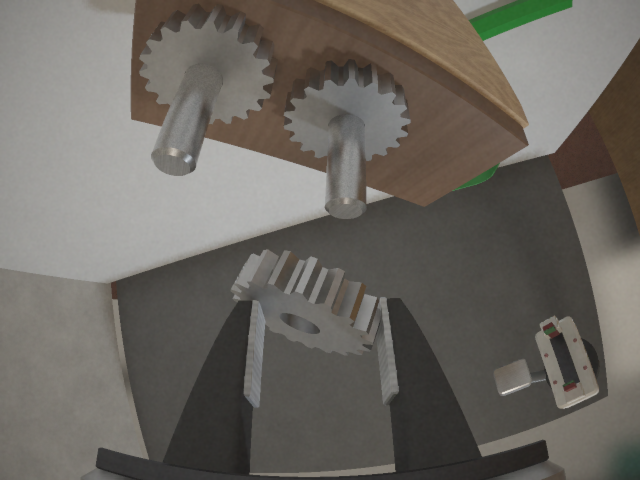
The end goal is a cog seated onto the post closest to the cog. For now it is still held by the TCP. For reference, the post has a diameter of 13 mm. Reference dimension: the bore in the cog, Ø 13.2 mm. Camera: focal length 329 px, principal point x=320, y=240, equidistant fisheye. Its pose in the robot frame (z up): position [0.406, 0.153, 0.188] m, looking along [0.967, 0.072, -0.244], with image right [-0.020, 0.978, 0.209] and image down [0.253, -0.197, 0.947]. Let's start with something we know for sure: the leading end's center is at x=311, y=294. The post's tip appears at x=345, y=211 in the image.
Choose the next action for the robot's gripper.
Swing the cog's rear end 17° right and 13° farther from the camera, pivoting on its leading end. Move the cog 9 mm right and 11 mm closer to the camera. Then slide it straight on.

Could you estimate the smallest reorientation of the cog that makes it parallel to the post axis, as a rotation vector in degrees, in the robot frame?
[-18, 12, 1]

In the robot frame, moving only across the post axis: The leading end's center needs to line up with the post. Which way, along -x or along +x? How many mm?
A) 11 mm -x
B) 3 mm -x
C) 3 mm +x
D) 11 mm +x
A

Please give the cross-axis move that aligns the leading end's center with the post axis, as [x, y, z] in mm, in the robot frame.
[-11.1, 8.9, 1.0]
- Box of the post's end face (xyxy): [328, 203, 362, 219]
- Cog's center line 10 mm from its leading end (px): x=299, y=322
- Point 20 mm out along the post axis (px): x=344, y=275
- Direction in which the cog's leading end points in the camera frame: [0.35, -0.77, 0.53]
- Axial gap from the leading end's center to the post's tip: 24 mm
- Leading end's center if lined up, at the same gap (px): x=343, y=287
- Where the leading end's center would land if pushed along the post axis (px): x=316, y=225
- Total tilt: 21°
